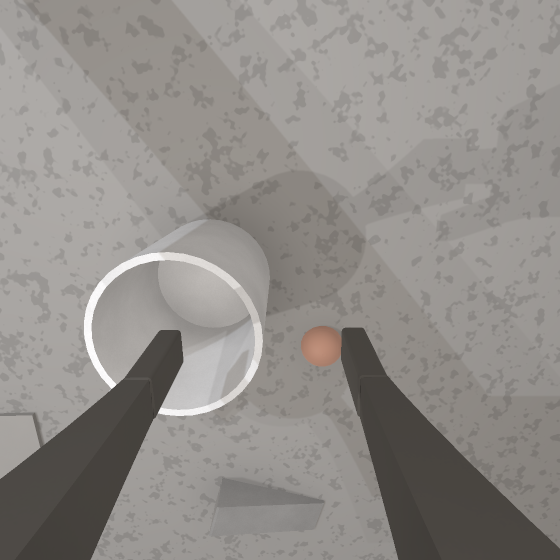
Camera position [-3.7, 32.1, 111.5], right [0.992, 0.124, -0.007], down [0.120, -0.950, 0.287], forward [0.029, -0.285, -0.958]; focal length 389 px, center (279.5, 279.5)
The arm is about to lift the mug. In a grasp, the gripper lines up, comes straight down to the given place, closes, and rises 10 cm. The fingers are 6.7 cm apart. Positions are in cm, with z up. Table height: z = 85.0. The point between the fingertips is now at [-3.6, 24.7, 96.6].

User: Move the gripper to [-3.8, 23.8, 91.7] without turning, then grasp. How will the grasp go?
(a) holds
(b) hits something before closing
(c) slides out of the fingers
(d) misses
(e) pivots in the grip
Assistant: a

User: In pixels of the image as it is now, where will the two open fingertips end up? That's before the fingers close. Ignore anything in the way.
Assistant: [201, 320] and [322, 318]

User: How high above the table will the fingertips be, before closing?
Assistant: 6.7 cm
